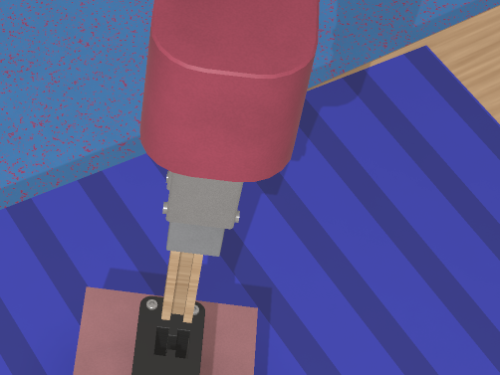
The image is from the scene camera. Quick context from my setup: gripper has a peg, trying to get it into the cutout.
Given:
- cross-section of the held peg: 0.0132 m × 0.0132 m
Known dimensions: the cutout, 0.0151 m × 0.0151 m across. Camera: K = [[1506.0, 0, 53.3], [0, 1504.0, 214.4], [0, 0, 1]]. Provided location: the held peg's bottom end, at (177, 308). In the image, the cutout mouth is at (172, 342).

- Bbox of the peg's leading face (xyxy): [161, 295, 193, 322]
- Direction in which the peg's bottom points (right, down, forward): [-0.02, 0.62, 0.79]
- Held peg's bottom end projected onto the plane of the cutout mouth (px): (172, 342)

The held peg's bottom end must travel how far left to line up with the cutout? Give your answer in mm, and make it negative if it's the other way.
0.1

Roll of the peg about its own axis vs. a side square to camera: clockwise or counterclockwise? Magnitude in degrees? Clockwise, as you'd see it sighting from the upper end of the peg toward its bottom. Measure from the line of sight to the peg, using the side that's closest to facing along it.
2° counterclockwise

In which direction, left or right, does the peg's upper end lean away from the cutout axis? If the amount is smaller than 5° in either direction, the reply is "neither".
neither
